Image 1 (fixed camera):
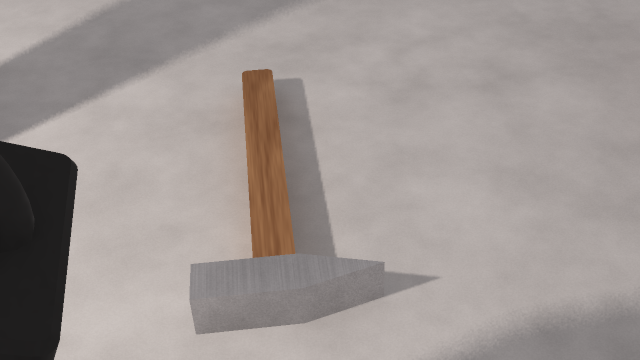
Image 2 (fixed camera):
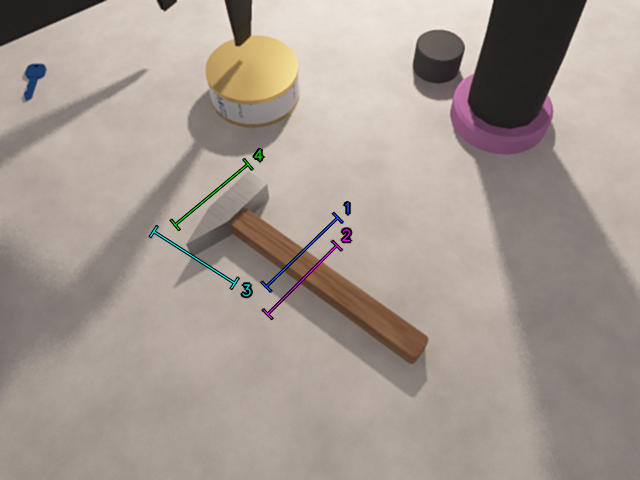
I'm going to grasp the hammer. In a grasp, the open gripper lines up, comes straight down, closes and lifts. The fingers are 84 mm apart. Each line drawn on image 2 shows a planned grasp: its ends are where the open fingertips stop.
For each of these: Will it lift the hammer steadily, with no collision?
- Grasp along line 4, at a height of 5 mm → No
